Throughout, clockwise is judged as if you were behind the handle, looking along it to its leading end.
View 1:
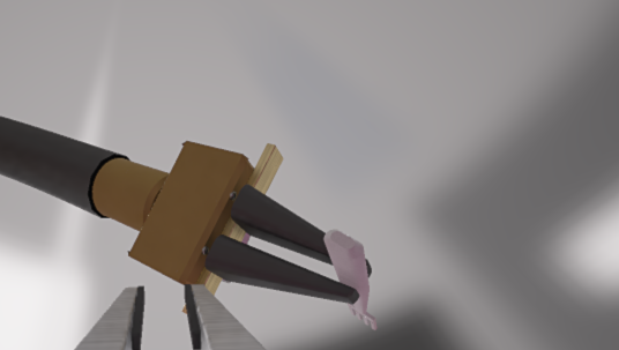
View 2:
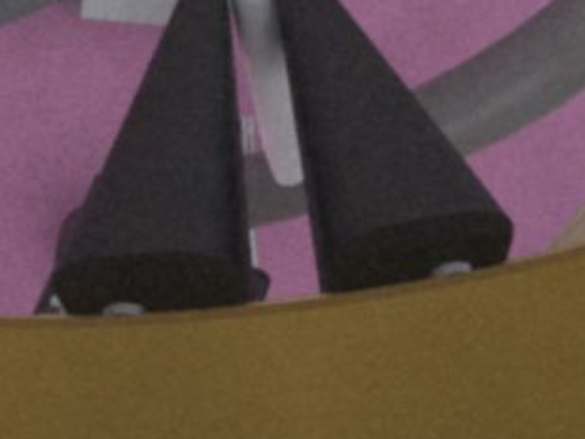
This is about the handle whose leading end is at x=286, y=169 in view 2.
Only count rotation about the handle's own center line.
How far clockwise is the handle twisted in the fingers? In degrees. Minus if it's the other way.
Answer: -12
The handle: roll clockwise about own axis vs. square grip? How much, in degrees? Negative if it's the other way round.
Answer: -12
